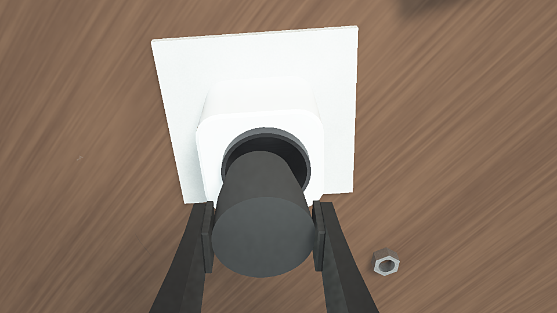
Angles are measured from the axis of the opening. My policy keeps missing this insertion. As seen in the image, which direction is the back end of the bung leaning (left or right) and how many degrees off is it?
Right, 2.8 degrees

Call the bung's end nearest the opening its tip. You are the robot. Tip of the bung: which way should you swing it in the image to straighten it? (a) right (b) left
a

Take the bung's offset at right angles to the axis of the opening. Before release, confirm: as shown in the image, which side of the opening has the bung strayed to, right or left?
Left
